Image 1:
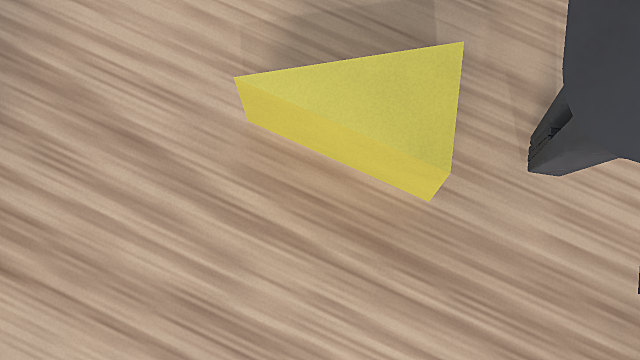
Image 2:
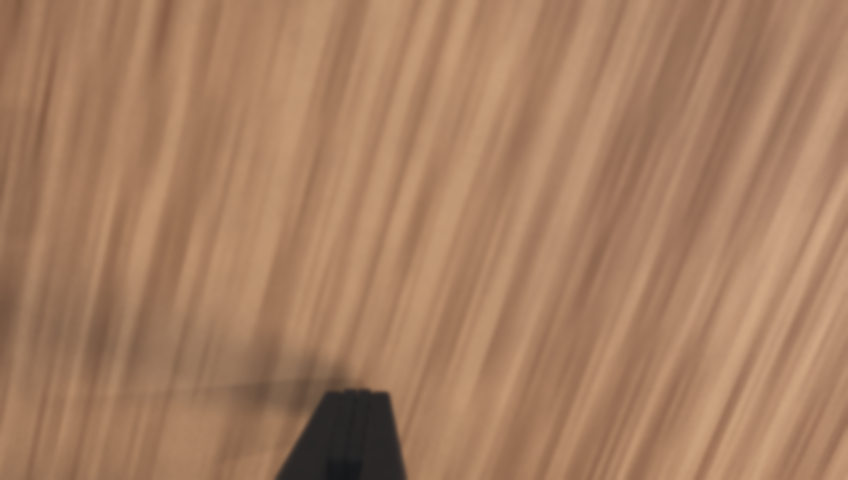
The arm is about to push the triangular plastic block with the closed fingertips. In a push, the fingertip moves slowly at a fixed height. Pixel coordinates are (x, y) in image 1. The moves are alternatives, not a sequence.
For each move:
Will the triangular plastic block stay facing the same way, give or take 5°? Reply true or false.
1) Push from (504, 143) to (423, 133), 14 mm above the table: true
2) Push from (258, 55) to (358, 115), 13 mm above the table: false
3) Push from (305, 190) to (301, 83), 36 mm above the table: false
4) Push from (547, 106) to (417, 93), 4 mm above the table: false
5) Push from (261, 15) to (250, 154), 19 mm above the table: false
